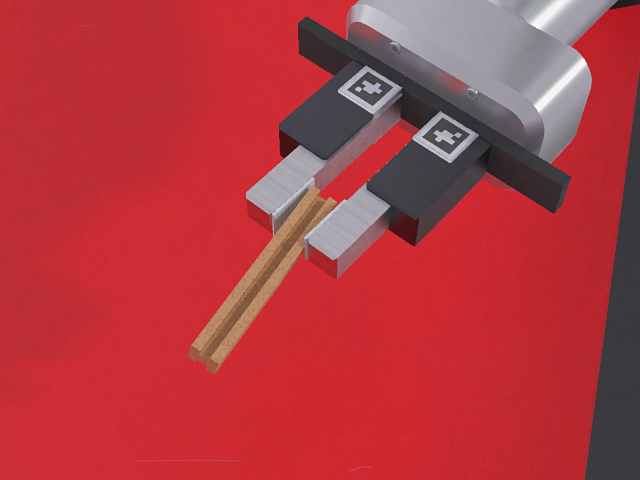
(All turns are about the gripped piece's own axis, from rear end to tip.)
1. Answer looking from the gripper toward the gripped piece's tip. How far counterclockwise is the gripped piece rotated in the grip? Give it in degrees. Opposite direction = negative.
16
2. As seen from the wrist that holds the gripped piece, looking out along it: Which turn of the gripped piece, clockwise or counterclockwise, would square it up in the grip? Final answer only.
clockwise
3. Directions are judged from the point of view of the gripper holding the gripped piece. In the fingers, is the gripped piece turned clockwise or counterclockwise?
counterclockwise
